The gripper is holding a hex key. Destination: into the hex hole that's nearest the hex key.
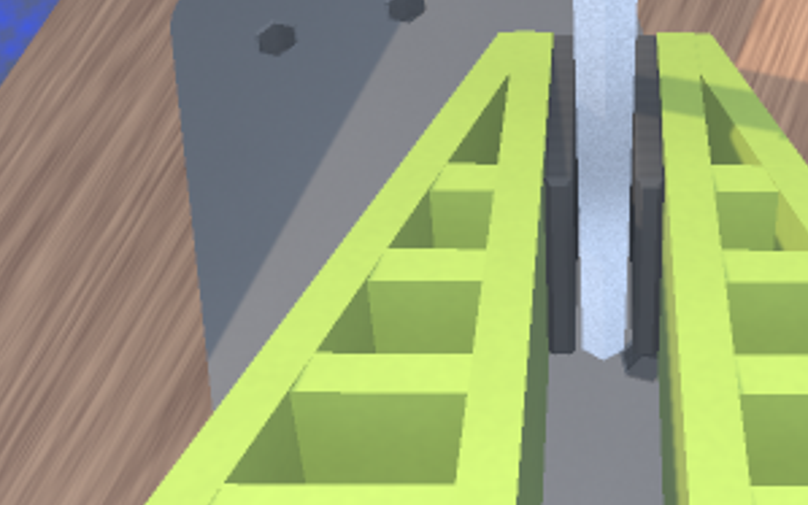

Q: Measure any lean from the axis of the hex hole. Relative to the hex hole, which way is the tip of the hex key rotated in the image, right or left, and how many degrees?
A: Left, 5 degrees
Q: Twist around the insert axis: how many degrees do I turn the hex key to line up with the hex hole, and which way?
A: 14°, counterclockwise
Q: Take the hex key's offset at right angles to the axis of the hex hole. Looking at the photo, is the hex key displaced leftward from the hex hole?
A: Yes
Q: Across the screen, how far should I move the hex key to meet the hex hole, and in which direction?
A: 4.1 mm to the right
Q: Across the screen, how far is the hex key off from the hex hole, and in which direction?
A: 4.1 mm to the left
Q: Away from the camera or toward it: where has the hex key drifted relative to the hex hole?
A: Toward it
